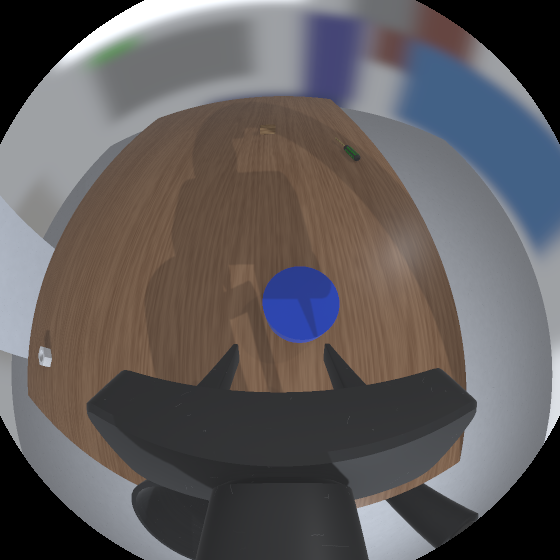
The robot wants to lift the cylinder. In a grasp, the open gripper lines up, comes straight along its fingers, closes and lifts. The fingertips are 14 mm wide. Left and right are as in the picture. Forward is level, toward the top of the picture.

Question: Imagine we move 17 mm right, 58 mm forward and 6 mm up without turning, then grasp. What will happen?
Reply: The fingers miss it, and close on air.

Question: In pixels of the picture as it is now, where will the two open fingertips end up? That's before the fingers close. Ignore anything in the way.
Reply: (264, 273) and (341, 273)

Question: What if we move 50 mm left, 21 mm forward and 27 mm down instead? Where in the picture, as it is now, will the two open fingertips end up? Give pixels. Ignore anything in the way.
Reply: (194, 327) and (258, 330)

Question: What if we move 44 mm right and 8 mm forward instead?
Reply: (301, 342) and (377, 336)

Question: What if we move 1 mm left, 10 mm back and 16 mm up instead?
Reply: (230, 365) and (327, 365)
